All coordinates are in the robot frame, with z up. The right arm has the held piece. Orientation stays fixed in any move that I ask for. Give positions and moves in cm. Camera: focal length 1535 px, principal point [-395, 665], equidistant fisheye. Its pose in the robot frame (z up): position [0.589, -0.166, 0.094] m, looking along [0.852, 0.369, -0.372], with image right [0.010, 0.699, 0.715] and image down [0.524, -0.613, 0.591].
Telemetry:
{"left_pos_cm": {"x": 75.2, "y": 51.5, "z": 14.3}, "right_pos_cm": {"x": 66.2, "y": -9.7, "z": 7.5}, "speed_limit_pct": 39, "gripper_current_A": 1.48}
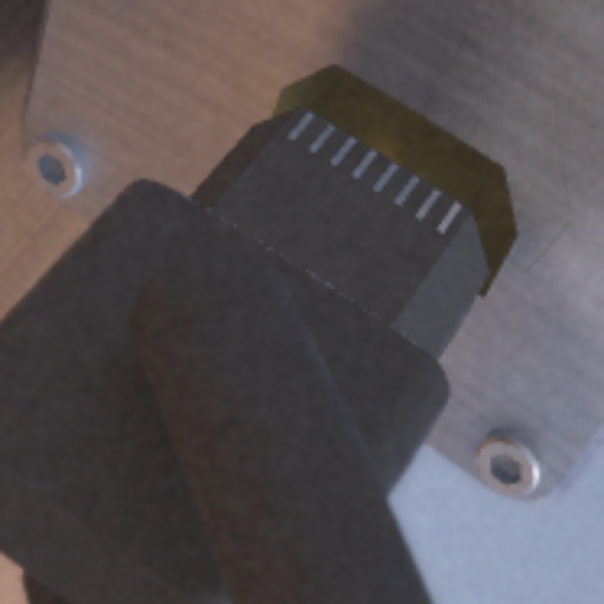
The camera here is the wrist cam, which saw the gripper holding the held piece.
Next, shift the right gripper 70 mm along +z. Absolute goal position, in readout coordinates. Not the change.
{"x": 66.2, "y": -9.7, "z": 14.5}
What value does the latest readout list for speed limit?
39%
